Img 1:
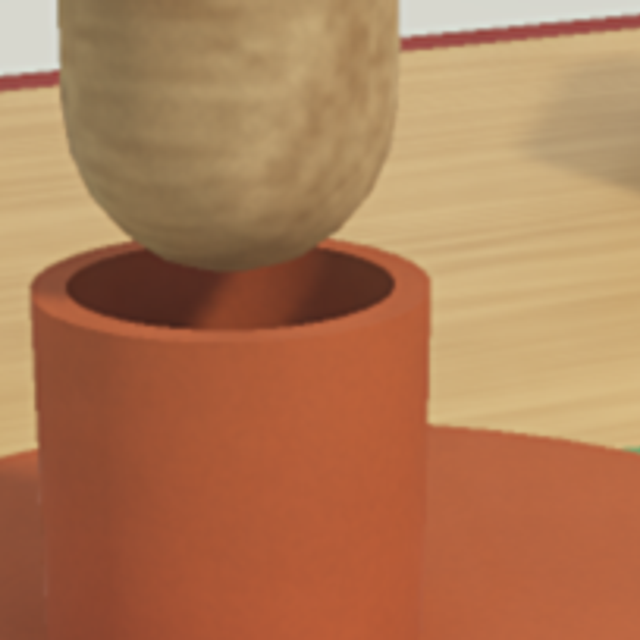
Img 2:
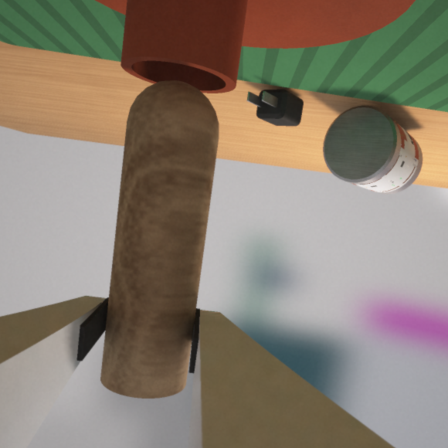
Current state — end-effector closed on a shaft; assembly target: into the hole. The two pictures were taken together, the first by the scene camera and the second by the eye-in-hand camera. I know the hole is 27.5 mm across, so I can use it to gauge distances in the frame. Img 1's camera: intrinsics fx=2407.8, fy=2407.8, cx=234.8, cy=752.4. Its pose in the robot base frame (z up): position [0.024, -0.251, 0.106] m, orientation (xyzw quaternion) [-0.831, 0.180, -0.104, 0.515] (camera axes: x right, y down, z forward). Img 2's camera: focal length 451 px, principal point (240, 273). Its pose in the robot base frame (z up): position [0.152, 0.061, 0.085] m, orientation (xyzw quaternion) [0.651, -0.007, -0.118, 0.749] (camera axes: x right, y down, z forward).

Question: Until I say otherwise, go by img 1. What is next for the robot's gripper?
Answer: It's lined up and straight, so slide it straight in.
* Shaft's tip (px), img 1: (231, 263)
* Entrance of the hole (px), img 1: (230, 283)
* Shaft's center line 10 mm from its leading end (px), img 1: (230, 141)
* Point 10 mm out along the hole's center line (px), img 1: (228, 162)
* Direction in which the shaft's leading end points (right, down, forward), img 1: [0.01, 0.89, 0.45]
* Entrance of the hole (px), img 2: (179, 77)
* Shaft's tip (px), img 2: (179, 83)
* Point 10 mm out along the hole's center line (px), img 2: (175, 112)
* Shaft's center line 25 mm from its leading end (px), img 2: (169, 169)
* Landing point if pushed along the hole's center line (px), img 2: (179, 77)
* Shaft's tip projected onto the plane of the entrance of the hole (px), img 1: (232, 283)
